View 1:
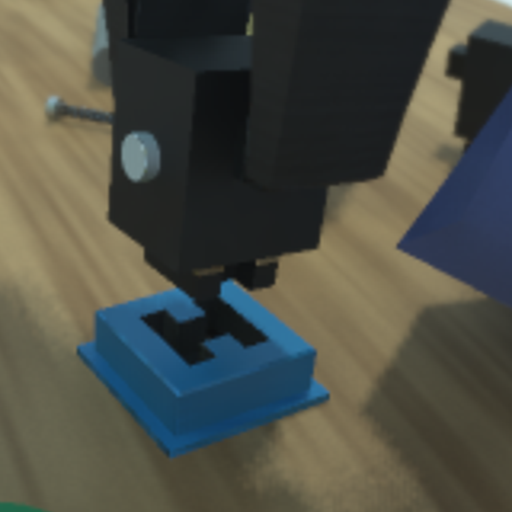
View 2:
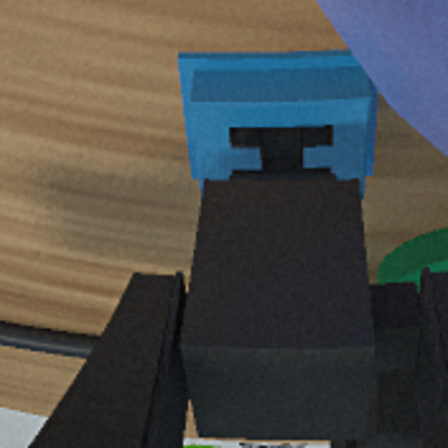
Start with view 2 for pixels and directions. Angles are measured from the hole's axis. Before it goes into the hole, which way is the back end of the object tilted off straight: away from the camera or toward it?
The back end is tilted 5° toward the camera.
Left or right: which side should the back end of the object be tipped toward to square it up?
Right
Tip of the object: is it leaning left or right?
Right.
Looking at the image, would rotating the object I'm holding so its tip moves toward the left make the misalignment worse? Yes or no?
No
